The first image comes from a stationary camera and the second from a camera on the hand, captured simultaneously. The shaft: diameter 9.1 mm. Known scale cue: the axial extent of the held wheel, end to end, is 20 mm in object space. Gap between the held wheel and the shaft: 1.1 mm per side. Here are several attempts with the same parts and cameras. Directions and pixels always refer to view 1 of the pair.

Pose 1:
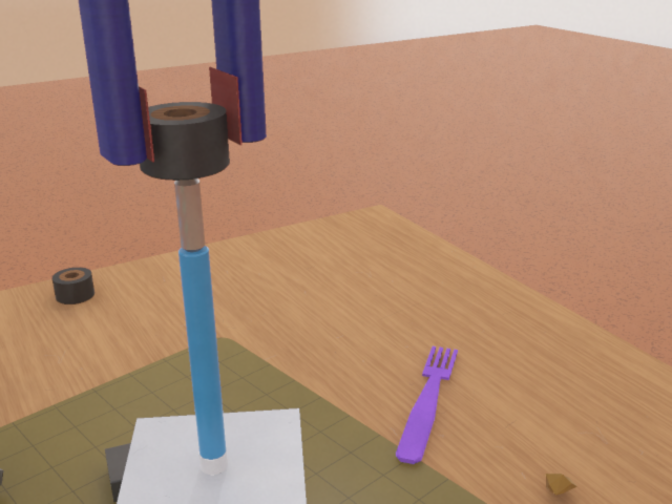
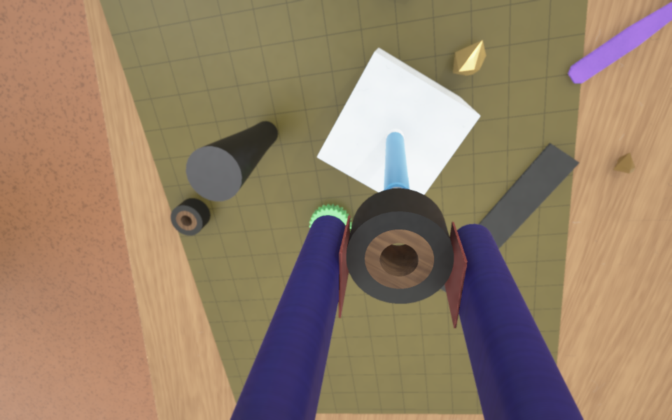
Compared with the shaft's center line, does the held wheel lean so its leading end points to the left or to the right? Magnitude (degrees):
0°
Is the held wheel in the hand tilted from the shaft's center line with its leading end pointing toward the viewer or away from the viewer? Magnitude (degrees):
0°
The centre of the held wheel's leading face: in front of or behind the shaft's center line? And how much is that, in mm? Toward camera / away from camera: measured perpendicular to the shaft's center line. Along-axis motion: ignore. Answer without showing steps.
0.0 mm
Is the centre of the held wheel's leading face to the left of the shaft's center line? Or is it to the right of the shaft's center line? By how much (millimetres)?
0.0 mm
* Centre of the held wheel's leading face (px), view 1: (185, 166)
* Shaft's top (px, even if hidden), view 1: (186, 177)
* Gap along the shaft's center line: 4.2 mm

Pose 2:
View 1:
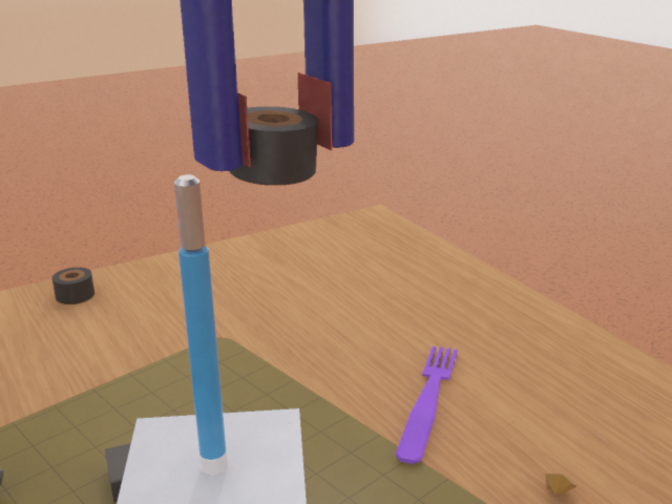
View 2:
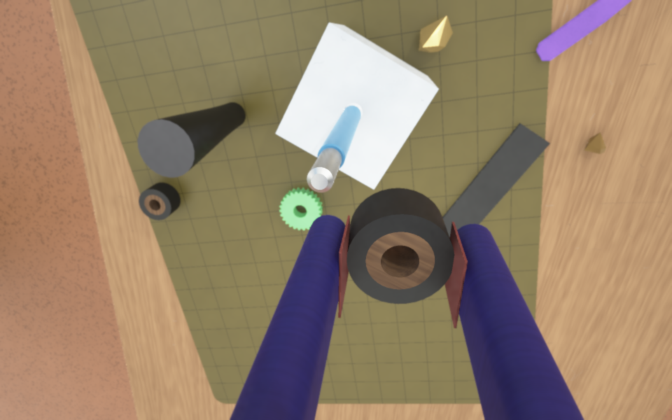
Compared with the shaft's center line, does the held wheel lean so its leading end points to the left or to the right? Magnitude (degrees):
4° left
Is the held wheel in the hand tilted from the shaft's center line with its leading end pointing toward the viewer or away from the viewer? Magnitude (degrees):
1° away
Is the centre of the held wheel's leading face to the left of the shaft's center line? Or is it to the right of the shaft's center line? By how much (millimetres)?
30.8 mm right
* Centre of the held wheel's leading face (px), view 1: (272, 170)
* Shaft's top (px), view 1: (186, 177)
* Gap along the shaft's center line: 1.5 mm

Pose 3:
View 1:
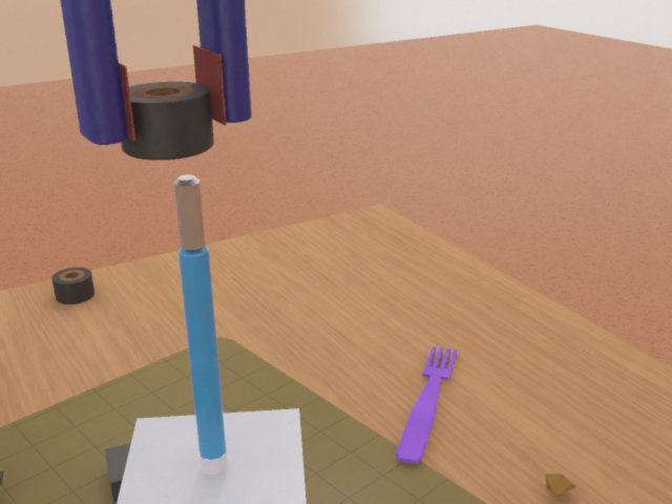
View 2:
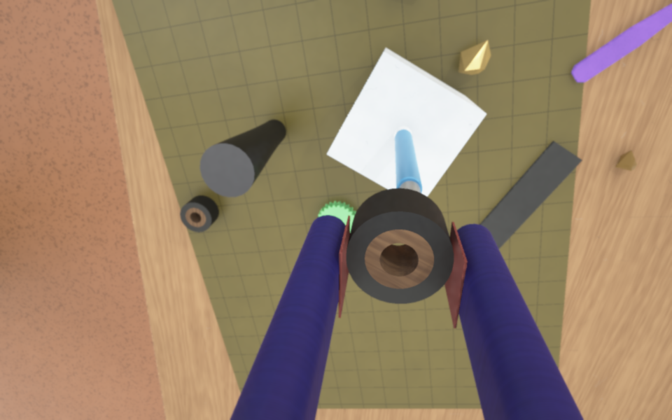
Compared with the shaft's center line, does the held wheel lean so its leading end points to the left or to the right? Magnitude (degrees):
0°
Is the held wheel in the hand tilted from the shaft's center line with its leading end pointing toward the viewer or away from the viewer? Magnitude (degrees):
0°
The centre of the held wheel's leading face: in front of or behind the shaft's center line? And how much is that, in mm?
1.9 mm in front
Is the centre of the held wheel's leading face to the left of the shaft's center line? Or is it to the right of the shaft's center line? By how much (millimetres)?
5.1 mm left
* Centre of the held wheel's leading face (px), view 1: (168, 147)
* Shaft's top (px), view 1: (186, 177)
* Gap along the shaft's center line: 12.3 mm

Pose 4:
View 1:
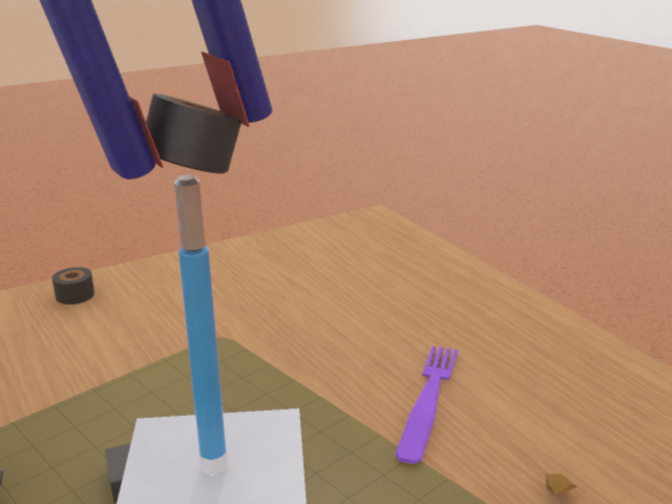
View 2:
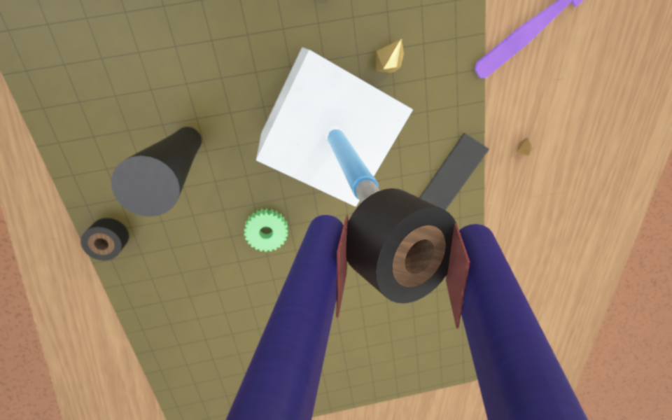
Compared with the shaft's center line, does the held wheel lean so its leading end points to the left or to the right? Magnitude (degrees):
20° left
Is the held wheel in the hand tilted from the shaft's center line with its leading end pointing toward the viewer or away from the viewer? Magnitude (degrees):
9° toward
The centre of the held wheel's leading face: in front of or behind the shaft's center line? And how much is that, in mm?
2.8 mm in front
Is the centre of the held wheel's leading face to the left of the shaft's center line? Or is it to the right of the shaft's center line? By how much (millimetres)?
0.3 mm left
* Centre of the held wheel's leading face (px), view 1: (183, 160)
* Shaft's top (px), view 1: (186, 177)
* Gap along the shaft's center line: 7.2 mm

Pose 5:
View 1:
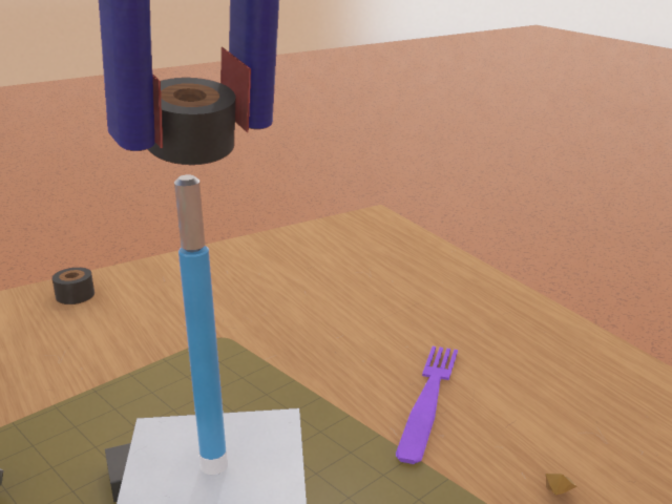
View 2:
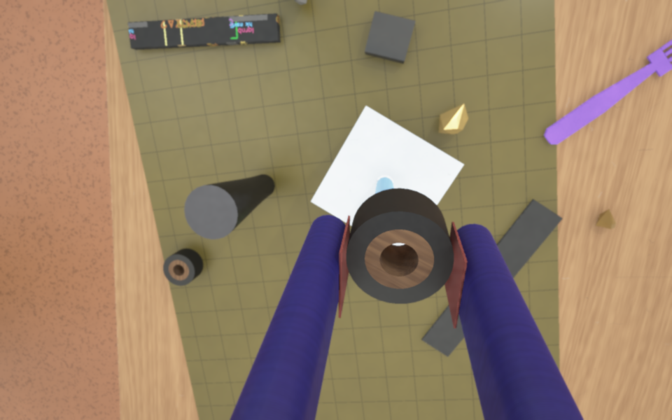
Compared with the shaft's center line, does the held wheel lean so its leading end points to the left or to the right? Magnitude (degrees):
4° left
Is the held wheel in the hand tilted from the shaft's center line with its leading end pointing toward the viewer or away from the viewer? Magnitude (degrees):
11° away
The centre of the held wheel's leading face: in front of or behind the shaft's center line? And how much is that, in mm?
6.4 mm behind
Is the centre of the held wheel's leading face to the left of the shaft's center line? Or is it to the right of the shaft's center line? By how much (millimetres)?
2.4 mm right
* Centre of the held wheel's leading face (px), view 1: (190, 145)
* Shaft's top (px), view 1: (186, 177)
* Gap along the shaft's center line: 10.0 mm

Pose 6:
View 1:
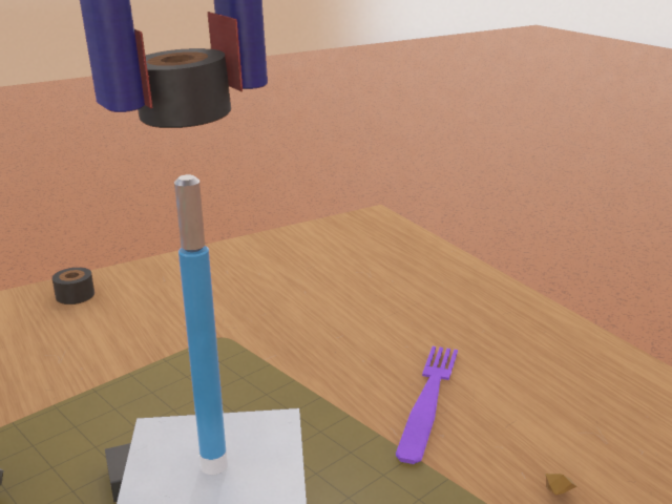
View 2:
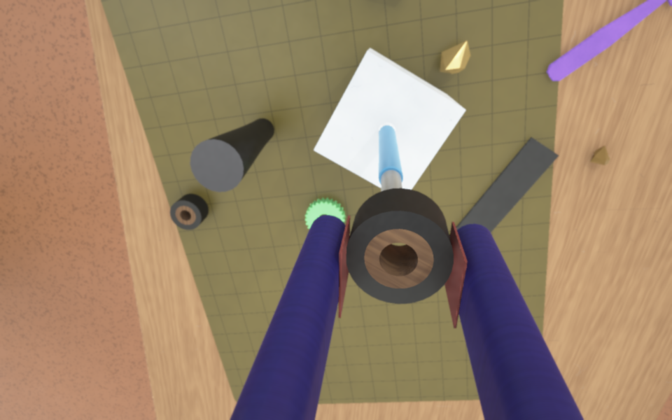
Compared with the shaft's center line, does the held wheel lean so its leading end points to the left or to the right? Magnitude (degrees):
3° right
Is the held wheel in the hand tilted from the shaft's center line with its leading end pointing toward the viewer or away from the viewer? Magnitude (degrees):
1° away
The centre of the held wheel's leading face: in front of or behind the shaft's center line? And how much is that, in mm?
0.8 mm in front
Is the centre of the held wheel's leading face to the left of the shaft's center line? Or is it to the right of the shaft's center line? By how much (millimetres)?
1.9 mm right
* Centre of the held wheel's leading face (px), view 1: (186, 115)
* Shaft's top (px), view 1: (186, 177)
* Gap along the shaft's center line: 23.0 mm
